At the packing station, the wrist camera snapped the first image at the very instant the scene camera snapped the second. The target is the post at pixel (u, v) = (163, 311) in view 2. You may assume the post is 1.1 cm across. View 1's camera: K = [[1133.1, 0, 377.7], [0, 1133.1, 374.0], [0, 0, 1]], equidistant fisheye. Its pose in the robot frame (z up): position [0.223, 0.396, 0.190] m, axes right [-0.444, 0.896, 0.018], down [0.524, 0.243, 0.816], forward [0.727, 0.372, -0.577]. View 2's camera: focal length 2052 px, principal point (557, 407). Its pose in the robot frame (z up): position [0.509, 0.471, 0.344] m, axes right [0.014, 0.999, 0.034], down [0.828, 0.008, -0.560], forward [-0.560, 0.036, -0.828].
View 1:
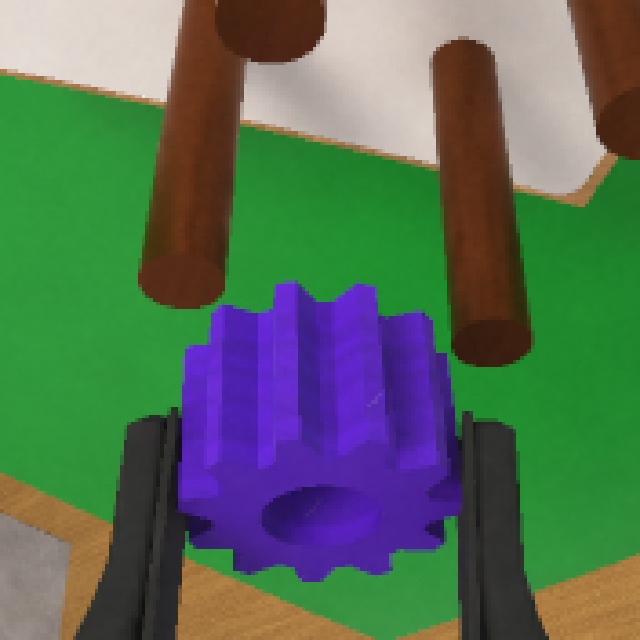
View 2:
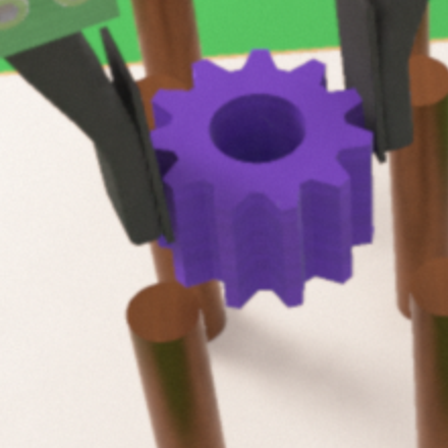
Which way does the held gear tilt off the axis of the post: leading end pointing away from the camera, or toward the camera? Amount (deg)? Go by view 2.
Toward, 2.3°

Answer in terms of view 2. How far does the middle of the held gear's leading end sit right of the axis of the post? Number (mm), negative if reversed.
16.6

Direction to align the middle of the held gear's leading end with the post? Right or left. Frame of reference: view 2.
Left

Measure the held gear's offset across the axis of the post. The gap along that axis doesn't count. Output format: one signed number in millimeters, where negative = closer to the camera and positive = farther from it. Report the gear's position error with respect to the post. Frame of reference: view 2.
2.6

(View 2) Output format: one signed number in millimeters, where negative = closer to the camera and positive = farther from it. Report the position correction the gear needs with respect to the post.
-2.6

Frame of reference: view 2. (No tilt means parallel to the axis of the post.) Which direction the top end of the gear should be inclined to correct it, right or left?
It should be inclined to the left.

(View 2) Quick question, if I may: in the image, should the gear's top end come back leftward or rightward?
It should come back 2.0° leftward.
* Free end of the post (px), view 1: (181, 282)
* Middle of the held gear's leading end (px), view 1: (315, 367)
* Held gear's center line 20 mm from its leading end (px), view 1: (321, 515)
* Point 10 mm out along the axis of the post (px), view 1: (174, 347)
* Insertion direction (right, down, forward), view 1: [-0.02, -0.82, 0.58]
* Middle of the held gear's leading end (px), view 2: (266, 227)
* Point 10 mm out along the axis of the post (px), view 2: (154, 269)
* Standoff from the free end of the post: 12.2 mm
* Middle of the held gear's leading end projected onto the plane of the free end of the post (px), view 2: (273, 279)
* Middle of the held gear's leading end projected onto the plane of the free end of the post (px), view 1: (317, 287)

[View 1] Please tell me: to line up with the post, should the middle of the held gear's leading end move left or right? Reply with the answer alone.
Left
